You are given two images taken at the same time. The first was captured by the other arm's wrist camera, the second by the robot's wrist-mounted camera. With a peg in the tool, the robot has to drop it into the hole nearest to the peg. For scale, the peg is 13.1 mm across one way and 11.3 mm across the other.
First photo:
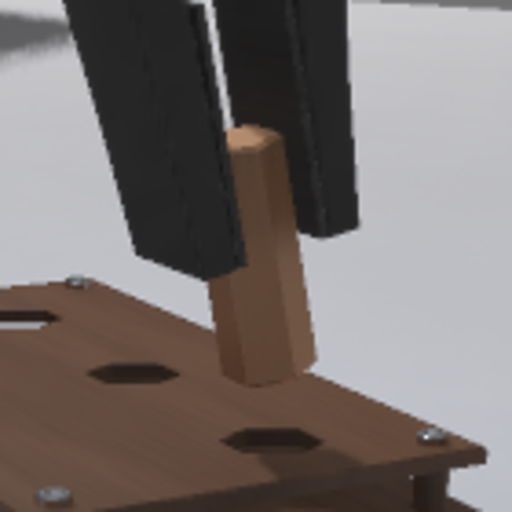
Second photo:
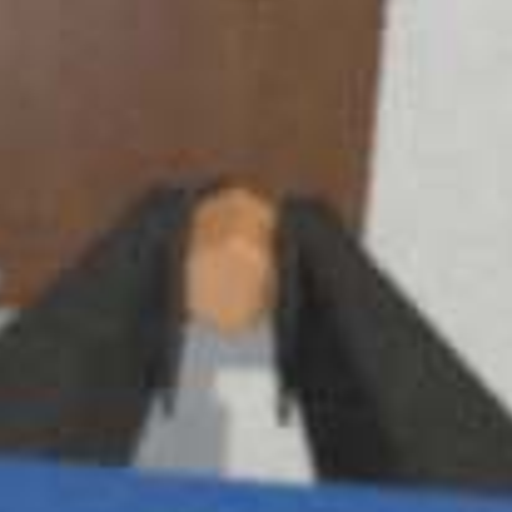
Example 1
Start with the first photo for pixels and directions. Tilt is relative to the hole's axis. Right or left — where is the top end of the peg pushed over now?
It is pushed over to the left.
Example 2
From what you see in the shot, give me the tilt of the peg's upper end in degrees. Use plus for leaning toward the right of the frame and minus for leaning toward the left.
-10°
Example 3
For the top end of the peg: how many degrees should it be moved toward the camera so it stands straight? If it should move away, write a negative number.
-7°
